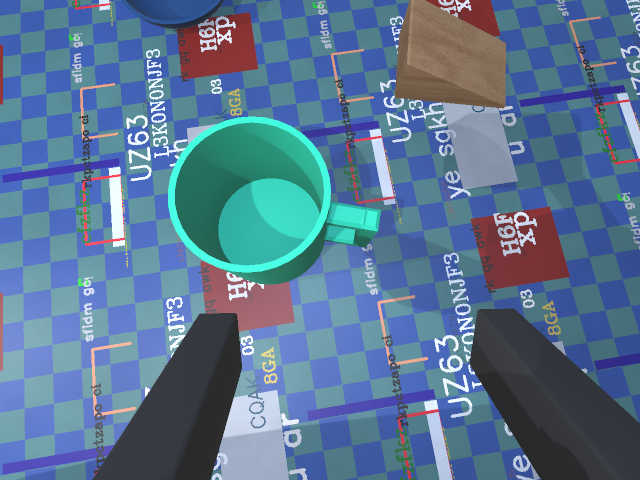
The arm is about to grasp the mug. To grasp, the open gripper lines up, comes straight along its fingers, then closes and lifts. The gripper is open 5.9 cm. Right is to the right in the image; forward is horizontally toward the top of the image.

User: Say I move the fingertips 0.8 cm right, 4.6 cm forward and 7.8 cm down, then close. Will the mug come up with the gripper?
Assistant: No
